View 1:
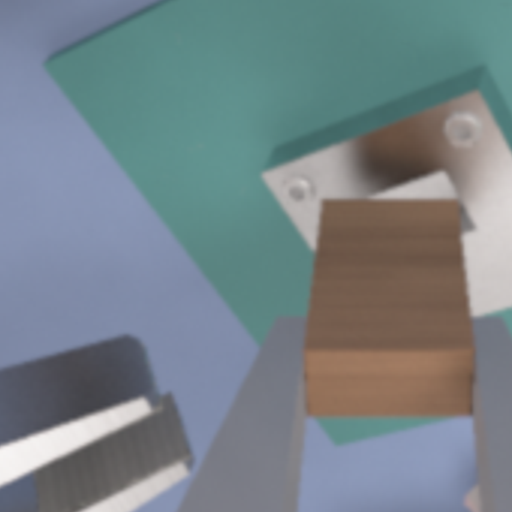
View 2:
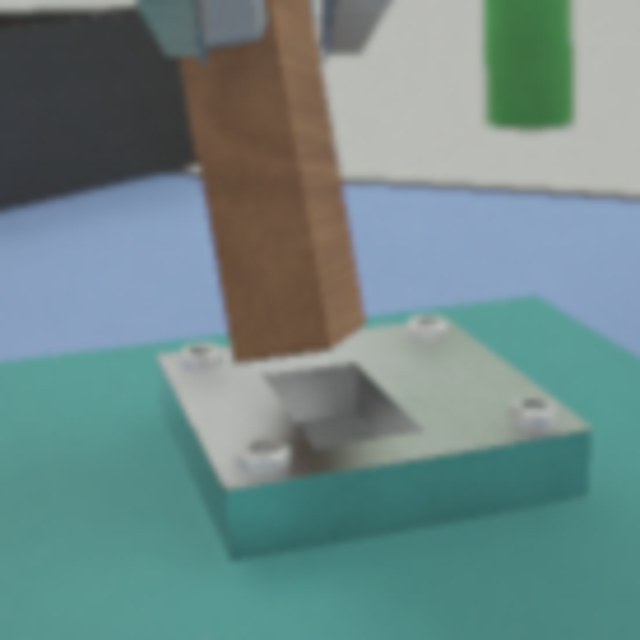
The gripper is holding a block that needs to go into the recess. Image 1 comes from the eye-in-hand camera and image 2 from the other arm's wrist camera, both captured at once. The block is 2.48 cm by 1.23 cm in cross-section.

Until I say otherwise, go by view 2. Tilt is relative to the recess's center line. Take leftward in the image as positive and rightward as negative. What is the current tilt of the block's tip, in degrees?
-8°

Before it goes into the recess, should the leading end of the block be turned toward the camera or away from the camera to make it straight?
away

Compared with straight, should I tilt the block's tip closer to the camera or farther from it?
Farther from the camera.

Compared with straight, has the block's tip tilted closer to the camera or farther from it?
Closer to the camera.

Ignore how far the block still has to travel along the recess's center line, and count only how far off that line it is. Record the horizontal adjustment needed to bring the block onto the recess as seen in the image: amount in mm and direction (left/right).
4.1 mm right
